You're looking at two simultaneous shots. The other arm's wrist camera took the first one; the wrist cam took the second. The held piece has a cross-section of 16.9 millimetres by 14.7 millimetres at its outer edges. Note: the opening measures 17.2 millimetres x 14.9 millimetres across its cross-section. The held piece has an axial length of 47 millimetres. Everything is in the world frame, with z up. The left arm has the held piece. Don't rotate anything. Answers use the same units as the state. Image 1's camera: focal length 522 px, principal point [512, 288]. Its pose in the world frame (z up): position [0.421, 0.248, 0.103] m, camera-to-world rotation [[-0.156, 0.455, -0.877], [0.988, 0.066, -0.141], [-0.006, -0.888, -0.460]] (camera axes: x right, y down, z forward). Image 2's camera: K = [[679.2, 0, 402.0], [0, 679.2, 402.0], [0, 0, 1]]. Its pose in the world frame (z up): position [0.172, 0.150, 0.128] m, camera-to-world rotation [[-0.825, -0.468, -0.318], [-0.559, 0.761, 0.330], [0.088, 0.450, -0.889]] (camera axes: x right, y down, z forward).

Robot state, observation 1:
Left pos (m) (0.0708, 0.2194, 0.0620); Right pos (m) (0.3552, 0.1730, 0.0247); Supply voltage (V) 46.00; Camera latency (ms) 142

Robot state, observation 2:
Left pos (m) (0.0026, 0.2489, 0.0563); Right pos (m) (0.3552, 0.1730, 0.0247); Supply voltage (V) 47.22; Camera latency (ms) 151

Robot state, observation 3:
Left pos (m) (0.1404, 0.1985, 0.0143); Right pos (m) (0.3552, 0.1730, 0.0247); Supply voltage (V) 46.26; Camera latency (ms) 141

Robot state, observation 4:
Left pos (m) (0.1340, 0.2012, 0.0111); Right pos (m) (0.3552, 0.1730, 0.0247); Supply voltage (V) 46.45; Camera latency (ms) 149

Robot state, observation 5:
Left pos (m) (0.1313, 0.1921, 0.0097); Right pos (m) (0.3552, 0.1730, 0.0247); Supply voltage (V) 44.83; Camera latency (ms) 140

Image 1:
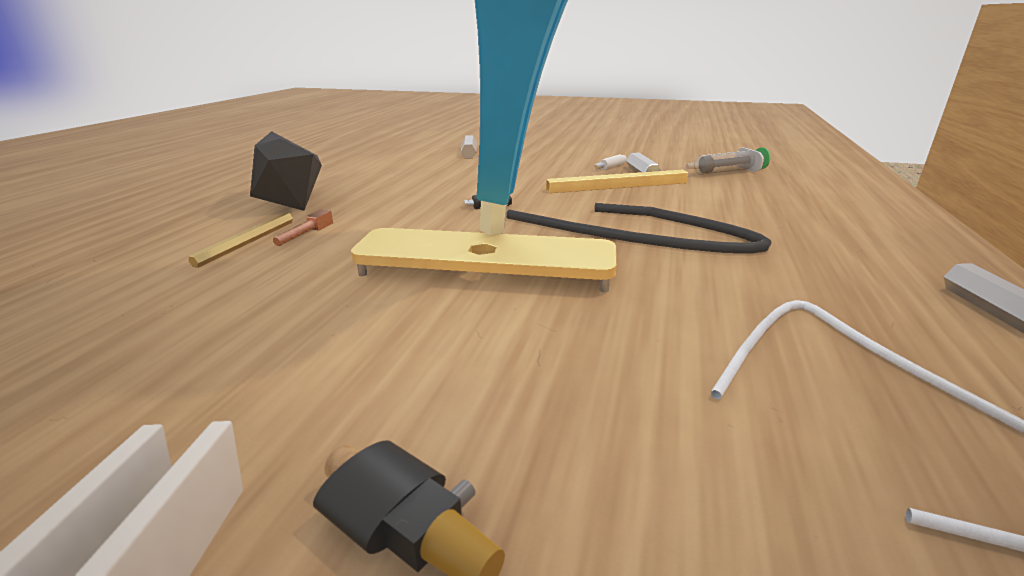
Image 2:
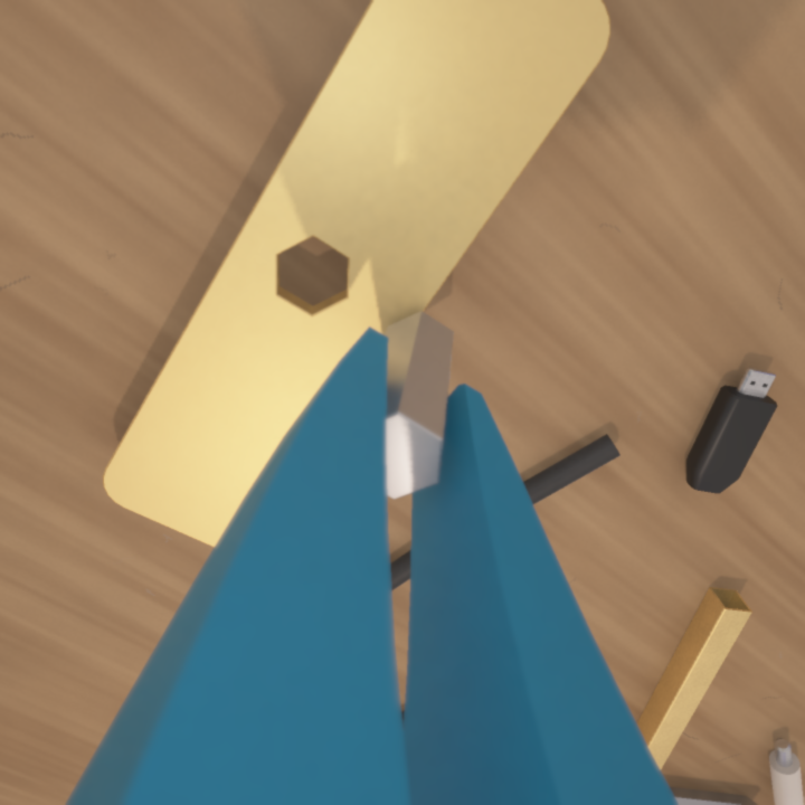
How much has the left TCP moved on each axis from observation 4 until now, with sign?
(-0.0027, -0.0091, -0.0014)
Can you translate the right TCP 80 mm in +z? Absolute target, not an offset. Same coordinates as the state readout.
(0.3552, 0.1730, 0.1047)
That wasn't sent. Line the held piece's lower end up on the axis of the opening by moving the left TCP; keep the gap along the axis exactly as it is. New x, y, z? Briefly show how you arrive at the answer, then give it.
Now at (0.1313, 0.1921, 0.0097)
Move by (0.0279, -0.0004, 0.0000)
x: 0.1313 + 0.0279 = 0.1592
y: 0.1921 - 0.0004 = 0.1917
z: 0.0097 + 0.0000 = 0.0097
So: (0.1592, 0.1917, 0.0097)
